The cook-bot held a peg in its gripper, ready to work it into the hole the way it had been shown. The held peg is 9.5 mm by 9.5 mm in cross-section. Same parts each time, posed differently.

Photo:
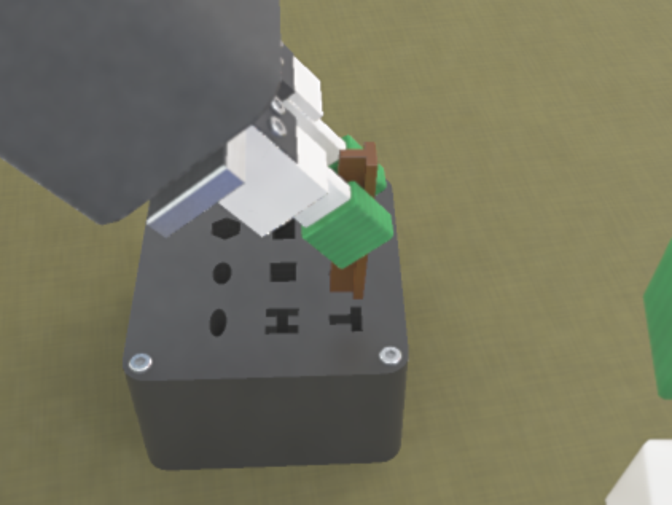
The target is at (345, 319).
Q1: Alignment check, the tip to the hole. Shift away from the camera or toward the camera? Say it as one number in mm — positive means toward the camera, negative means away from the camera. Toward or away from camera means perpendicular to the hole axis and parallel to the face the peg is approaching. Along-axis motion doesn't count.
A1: 2.0

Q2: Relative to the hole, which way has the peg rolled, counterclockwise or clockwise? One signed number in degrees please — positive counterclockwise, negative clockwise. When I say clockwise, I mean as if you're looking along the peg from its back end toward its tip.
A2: 1.9

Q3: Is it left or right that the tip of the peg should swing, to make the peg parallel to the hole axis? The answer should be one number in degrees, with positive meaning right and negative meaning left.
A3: 3.5

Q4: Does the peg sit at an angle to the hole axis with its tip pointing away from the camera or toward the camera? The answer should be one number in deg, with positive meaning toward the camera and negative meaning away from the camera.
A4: 1.2

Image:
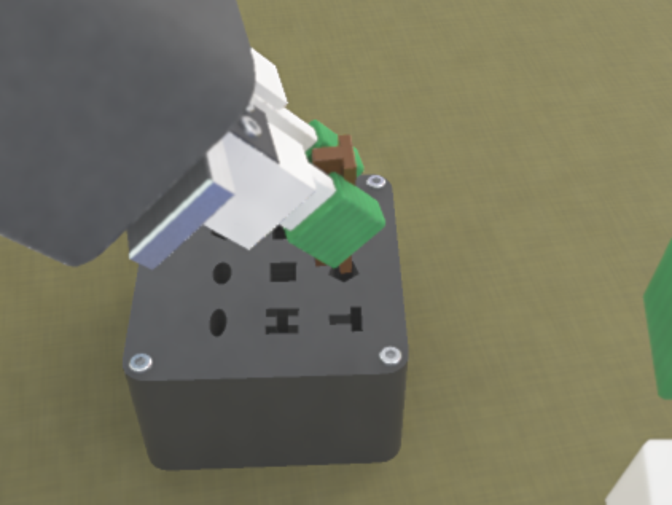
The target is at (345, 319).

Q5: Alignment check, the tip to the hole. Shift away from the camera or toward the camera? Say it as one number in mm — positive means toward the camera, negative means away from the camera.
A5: -1.4

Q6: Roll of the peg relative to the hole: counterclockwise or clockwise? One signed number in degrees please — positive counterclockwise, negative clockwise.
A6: 7.3

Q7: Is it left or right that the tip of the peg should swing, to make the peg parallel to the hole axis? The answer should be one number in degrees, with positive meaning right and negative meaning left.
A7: 0.9

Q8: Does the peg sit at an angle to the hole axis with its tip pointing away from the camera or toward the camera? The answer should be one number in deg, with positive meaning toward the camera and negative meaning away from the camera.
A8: -14.5

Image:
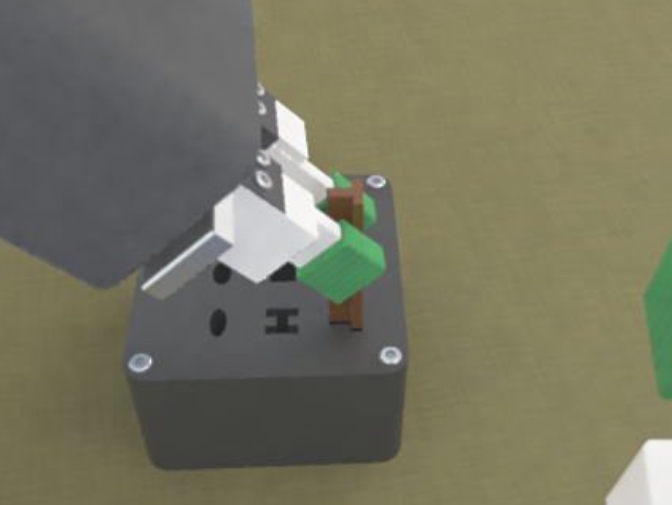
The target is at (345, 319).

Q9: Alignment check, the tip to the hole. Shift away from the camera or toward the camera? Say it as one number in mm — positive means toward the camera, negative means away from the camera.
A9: 0.0

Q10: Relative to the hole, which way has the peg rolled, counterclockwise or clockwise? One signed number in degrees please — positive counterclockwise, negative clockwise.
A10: 0.0

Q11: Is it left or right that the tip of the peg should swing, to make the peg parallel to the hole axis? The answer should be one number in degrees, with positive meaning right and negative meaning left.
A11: -0.2

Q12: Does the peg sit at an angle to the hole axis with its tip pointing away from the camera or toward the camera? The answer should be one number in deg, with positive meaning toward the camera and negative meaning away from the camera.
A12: -0.1

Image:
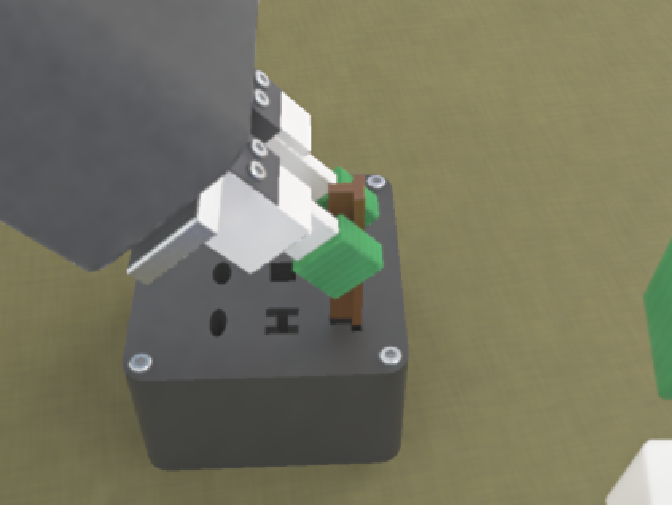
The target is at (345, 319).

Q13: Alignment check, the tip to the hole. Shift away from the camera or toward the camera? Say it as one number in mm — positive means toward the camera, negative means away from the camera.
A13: 0.0

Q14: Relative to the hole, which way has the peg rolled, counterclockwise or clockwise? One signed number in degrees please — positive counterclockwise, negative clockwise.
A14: 0.0

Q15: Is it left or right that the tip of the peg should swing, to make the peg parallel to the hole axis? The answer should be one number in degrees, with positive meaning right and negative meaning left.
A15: 0.0

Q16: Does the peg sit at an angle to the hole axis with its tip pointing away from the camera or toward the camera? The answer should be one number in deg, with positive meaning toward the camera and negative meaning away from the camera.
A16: 0.0

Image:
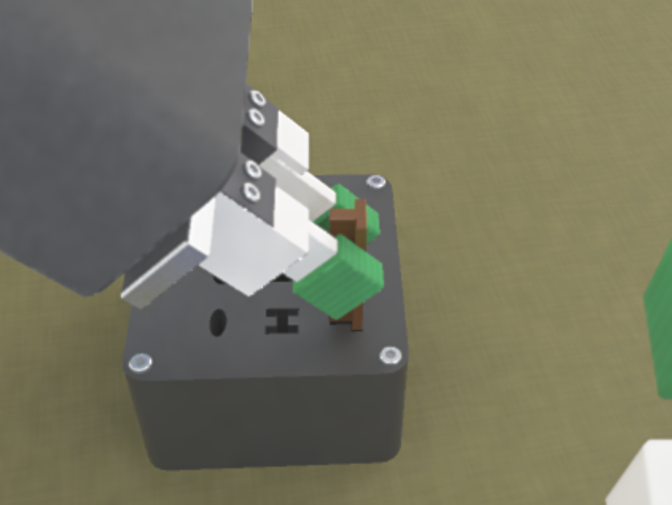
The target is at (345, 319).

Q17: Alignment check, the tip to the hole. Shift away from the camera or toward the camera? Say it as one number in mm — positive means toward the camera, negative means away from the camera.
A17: 0.1

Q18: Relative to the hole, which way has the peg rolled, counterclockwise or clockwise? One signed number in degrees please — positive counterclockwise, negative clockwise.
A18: -0.2

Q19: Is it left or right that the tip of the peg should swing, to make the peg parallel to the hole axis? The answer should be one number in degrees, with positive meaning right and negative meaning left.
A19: 0.6

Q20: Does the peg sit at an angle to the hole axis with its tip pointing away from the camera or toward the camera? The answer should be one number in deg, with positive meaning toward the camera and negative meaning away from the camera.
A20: -9.1

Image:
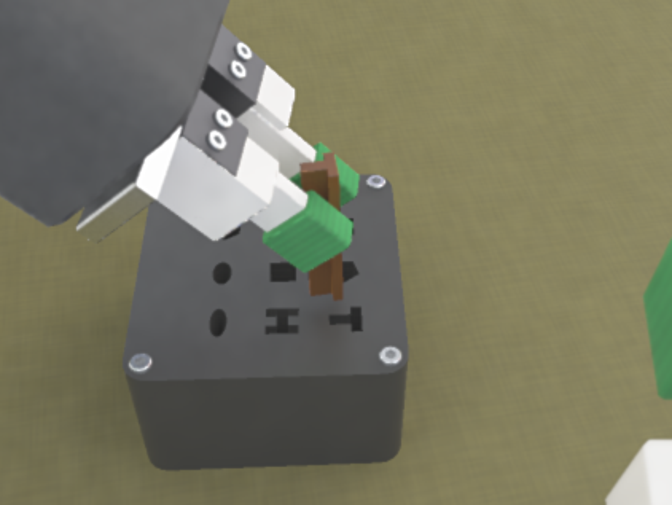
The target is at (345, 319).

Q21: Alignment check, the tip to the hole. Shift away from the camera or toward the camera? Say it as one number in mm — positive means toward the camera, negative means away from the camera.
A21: 7.1

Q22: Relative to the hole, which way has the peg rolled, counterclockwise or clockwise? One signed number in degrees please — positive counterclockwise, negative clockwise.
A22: 7.2

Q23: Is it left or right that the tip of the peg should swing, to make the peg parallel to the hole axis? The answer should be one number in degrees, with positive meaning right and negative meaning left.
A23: -1.3

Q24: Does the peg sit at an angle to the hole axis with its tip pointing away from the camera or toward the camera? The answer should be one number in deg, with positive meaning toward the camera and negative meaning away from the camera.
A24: -1.5

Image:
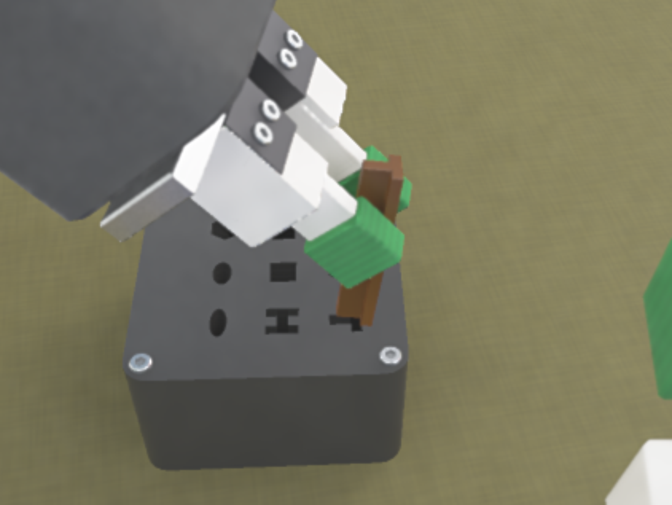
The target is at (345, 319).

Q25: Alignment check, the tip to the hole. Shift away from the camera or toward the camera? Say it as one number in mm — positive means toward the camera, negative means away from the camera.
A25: -15.9

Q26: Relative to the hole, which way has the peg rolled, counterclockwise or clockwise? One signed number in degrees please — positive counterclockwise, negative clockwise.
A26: 0.2

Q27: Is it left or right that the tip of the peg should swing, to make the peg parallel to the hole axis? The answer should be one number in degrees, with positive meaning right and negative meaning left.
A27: 7.4

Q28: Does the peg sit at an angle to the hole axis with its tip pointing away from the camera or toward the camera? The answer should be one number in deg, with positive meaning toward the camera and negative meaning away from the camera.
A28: 3.6

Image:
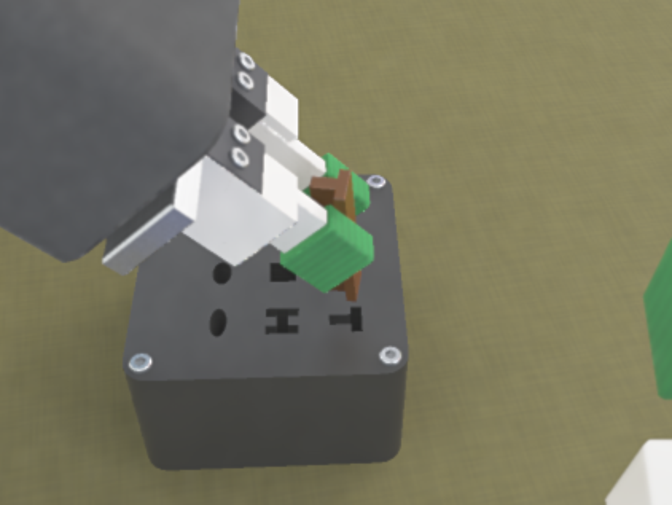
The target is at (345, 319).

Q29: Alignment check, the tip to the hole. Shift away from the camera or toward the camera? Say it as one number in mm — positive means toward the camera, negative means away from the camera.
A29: 3.0

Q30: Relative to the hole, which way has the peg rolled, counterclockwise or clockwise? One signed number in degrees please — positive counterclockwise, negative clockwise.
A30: -11.4

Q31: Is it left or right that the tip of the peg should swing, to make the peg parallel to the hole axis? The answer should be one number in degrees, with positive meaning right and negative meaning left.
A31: -3.9

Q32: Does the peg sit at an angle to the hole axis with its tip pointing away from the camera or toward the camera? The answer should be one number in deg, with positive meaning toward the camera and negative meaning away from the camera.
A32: -11.4
